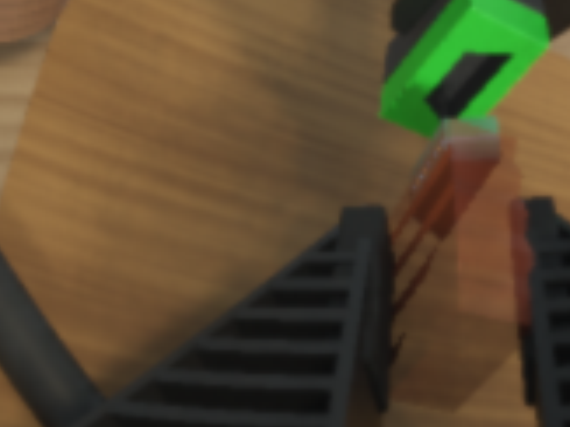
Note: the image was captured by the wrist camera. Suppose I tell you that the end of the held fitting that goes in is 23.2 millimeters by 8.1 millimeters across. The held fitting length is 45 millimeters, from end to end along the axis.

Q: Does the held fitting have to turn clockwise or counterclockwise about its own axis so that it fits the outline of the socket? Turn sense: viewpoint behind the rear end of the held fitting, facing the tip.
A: Clockwise
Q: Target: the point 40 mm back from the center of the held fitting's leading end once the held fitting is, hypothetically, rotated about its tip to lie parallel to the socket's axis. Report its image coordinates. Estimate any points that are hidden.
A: (449, 345)
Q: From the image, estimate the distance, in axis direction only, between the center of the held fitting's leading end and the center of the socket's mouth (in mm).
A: 15.8 mm
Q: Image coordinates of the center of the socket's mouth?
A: (462, 84)
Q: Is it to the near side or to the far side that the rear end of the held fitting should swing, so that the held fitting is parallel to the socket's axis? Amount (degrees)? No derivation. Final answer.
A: Far side, 3°
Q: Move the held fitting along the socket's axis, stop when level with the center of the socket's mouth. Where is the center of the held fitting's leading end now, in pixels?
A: (446, 92)
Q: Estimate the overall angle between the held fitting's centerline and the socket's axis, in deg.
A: 4°
